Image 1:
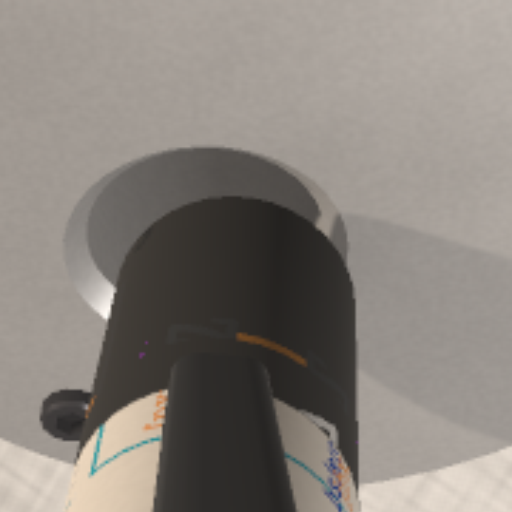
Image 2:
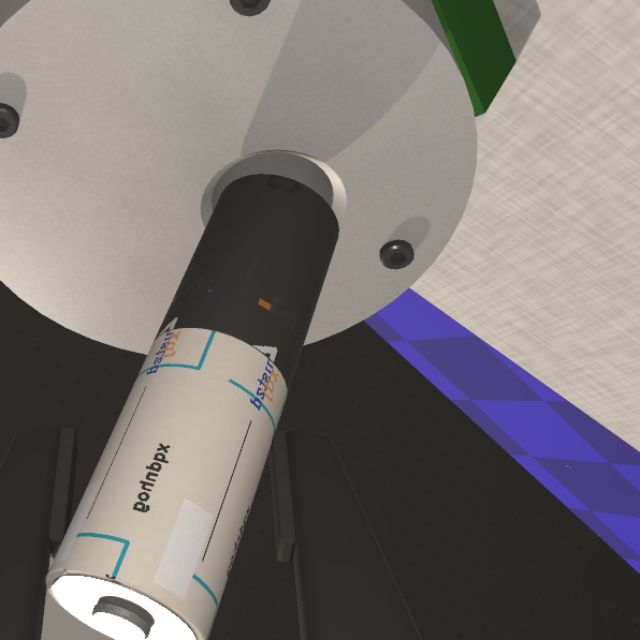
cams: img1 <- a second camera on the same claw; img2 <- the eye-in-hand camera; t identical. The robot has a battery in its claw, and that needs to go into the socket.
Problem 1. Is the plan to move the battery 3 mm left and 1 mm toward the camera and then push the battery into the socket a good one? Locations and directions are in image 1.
Not yet. Tilt the battery's rear end 3 degrees right and 20 degrees away from the camera, pivoting on its tip. Then make that move, and guide it straight in.
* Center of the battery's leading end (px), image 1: (234, 304)
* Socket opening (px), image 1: (205, 251)
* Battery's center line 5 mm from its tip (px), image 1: (231, 331)
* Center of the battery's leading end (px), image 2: (277, 219)
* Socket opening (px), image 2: (273, 208)
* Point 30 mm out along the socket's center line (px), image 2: (287, 336)
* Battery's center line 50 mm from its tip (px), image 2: (178, 474)
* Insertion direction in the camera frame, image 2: [0.02, -0.66, 0.75]
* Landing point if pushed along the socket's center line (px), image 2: (275, 196)
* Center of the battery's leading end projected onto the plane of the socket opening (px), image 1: (234, 255)
